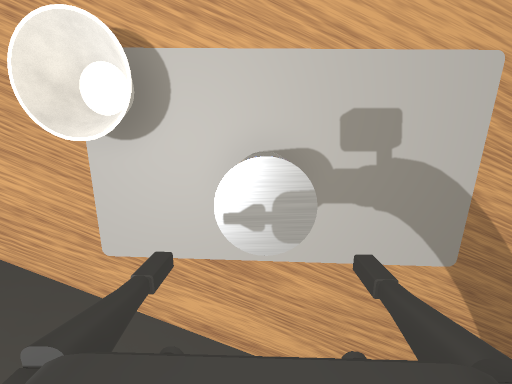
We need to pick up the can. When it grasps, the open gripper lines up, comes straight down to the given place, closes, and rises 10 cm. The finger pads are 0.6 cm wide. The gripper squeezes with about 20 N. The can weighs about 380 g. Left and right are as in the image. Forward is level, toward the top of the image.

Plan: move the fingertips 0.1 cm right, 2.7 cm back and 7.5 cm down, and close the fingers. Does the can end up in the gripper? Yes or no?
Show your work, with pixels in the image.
Open fingertips: (213, 241) and (314, 242)
Their height above the table: 9.1 cm
Way in: clear.
The fingers overlap it by 1.9 cm from their tips.
They only catch its edge, so the first finger pushes it aside.
Answer: No

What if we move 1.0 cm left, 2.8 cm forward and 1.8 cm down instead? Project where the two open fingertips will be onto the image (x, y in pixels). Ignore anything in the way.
(163, 194) and (323, 194)
